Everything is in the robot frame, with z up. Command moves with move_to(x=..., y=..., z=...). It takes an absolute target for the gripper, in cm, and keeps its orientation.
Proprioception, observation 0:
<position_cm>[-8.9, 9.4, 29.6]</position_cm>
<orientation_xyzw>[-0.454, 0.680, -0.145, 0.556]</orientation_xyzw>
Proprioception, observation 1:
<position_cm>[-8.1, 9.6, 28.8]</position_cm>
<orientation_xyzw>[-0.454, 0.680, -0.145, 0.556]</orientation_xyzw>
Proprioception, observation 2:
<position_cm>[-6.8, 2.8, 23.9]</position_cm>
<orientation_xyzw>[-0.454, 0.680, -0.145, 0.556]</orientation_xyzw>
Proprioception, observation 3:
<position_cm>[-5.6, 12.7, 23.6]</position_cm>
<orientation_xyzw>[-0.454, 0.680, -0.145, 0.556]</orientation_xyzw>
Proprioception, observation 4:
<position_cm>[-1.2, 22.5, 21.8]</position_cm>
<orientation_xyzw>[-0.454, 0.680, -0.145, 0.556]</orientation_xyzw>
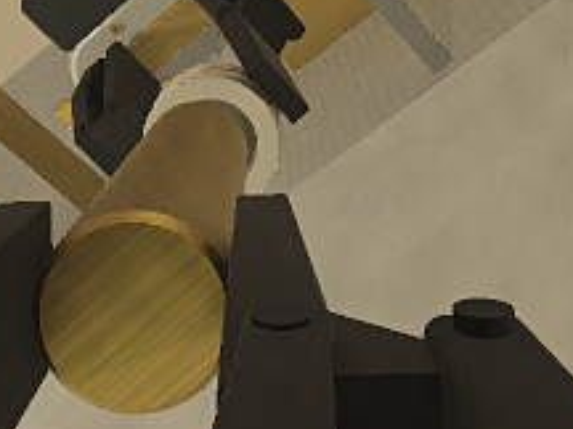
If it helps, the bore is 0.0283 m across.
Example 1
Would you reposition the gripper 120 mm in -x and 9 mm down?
move_to(x=-13.2, y=22.5, z=20.9)

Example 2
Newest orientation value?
[-0.454, 0.680, -0.145, 0.556]

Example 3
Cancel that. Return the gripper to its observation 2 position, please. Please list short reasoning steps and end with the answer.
Now at [-1.2, 22.5, 21.8]
Move by [-5.6, -19.7, 2.1]
x: -1.2 - 5.6 = -6.8
y: 22.5 - 19.7 = 2.8
z: 21.8 + 2.1 = 23.9
So: move_to(x=-6.8, y=2.8, z=23.9)
